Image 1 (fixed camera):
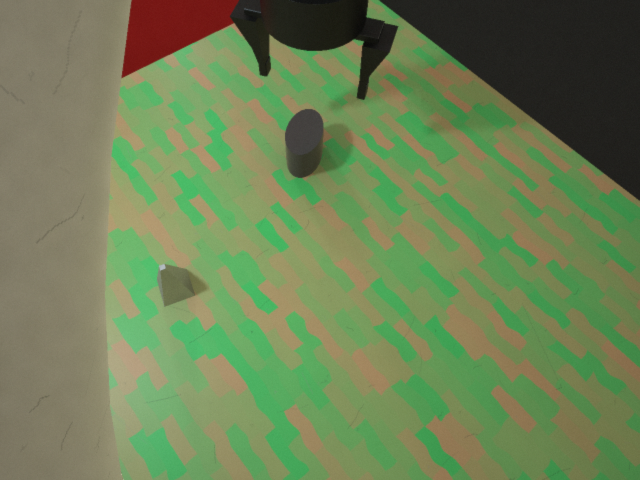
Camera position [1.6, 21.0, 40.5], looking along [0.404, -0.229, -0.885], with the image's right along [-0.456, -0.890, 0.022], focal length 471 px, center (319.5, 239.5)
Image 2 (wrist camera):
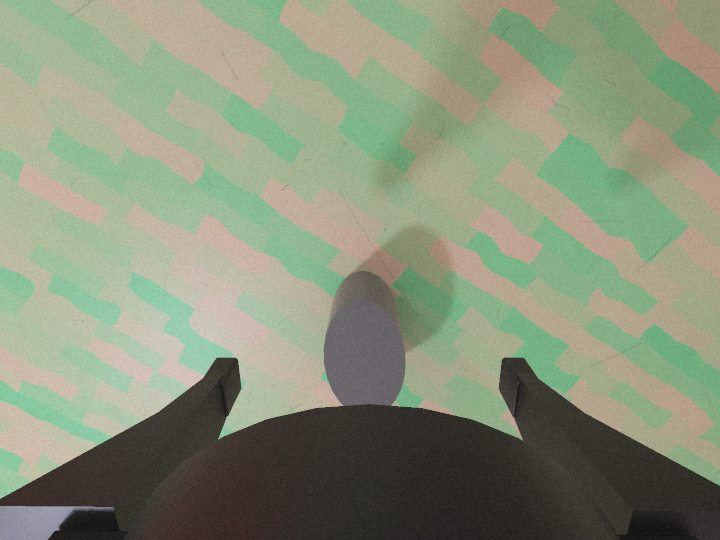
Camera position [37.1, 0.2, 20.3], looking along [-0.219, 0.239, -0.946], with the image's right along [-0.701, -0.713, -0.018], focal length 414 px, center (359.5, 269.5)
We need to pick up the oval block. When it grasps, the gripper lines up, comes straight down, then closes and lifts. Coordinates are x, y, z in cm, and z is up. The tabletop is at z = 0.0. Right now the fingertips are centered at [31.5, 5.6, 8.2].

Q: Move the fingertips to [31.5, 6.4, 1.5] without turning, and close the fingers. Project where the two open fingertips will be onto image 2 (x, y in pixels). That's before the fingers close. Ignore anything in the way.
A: [269, 306] and [446, 306]

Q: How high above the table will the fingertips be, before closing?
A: 1.5 cm

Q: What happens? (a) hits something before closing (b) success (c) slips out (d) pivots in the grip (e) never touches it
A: b
